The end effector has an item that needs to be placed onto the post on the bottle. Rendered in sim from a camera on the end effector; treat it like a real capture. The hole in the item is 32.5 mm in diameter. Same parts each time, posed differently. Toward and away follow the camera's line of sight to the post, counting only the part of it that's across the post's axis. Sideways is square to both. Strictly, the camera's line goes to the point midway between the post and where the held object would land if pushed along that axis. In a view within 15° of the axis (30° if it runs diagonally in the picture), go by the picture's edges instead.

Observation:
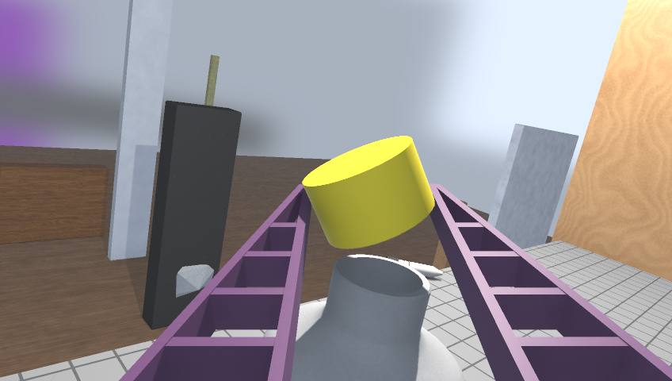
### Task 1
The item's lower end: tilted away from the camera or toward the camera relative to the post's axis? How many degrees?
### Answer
9 degrees away
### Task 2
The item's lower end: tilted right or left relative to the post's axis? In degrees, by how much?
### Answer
32 degrees right
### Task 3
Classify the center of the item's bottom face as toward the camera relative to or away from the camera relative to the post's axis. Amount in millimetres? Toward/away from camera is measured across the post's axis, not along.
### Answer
2 mm away

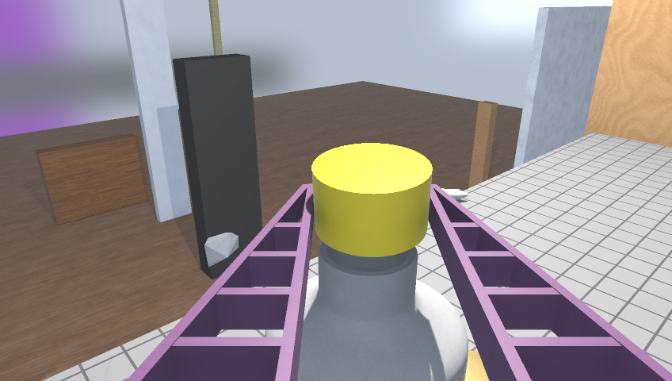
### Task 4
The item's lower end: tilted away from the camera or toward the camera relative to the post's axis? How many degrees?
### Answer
5 degrees away
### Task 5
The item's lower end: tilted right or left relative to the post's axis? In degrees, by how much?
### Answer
1 degree right
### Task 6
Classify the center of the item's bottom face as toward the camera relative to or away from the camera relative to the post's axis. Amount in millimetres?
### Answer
4 mm away

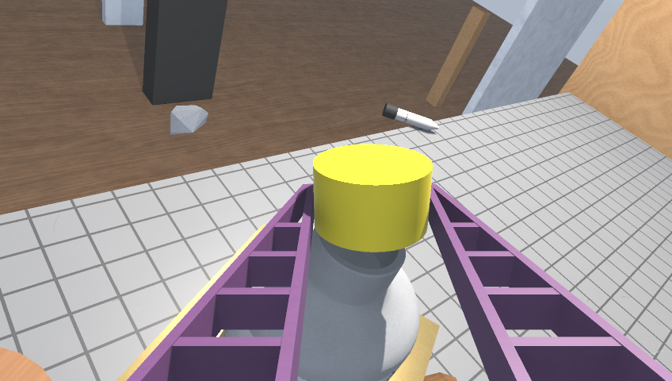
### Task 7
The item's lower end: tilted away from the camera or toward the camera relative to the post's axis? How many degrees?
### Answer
10 degrees toward
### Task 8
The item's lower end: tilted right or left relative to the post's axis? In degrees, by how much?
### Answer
22 degrees right
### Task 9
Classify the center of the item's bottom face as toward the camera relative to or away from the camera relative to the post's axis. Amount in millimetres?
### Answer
1 mm toward

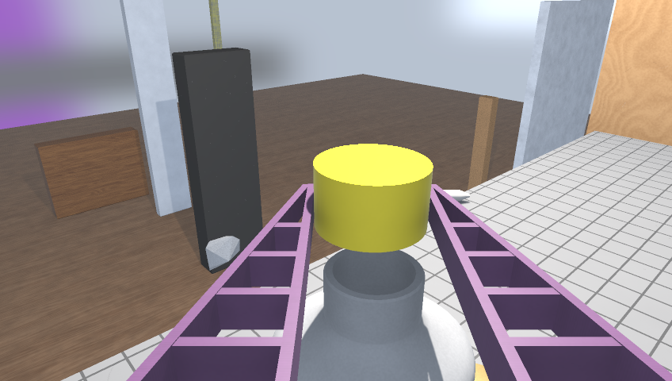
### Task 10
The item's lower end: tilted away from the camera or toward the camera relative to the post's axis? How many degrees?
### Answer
0 degrees
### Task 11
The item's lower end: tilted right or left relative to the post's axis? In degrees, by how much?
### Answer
0 degrees
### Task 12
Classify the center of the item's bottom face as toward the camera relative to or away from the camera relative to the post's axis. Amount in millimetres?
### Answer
8 mm away

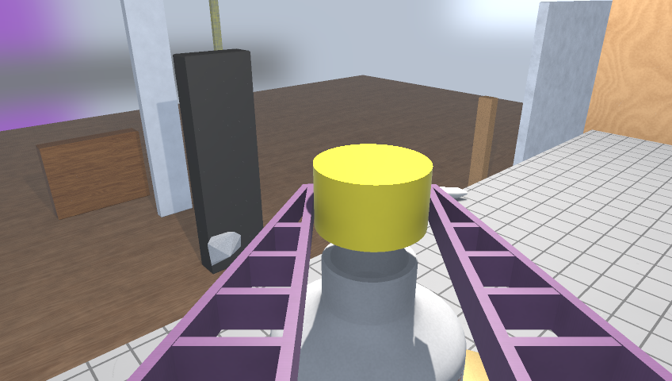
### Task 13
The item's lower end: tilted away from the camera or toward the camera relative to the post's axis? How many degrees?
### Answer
0 degrees
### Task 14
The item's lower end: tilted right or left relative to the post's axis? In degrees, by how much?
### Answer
0 degrees
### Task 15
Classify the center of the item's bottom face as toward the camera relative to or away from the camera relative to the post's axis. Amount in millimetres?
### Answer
0 mm

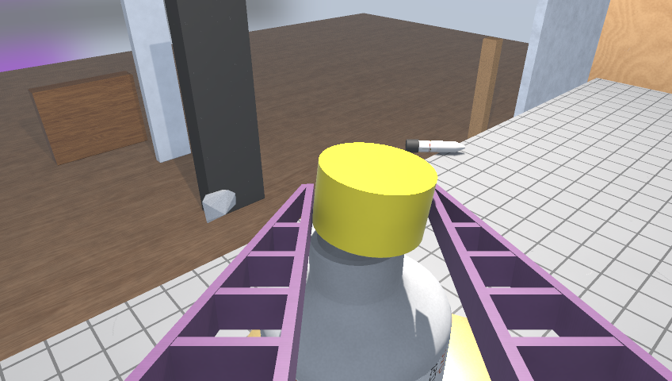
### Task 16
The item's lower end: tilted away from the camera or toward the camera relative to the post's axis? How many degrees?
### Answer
3 degrees toward
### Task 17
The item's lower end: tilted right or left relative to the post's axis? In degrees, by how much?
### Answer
7 degrees left
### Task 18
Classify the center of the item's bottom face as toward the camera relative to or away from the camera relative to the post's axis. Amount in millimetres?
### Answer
0 mm

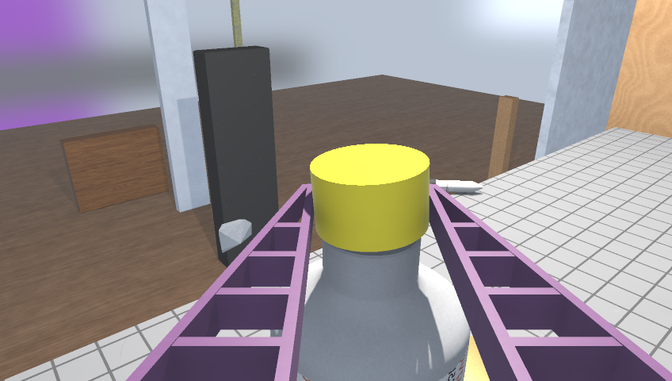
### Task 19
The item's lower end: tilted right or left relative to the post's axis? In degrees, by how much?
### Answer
4 degrees right
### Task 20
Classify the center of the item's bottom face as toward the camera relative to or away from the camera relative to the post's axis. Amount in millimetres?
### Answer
0 mm

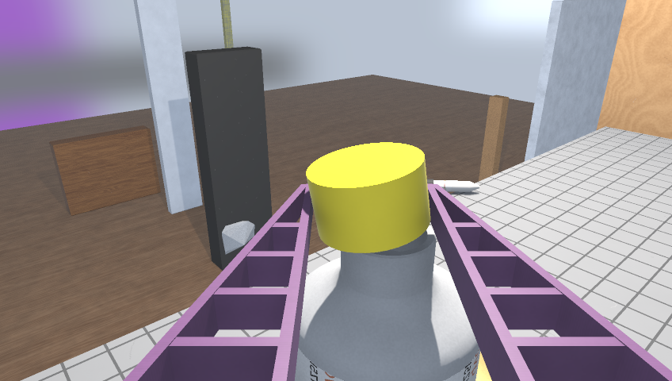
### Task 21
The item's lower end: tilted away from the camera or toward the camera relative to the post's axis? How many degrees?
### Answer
1 degree away
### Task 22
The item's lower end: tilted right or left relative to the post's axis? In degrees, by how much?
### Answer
10 degrees right
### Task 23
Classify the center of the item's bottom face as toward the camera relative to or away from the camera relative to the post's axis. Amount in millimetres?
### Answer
5 mm toward
